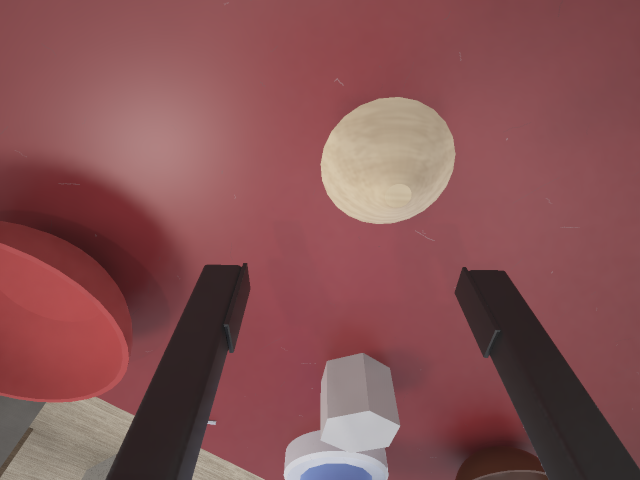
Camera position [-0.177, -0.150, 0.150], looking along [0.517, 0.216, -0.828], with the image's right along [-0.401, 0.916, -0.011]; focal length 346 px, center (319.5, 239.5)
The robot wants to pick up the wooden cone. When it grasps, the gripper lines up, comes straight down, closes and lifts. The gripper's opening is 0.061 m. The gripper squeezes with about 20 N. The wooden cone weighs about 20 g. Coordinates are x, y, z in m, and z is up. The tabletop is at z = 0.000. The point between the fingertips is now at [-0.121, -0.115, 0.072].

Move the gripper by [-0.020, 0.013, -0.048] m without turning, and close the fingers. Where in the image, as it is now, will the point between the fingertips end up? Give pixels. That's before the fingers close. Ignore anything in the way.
[400, 170]

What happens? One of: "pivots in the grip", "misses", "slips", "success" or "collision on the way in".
slips
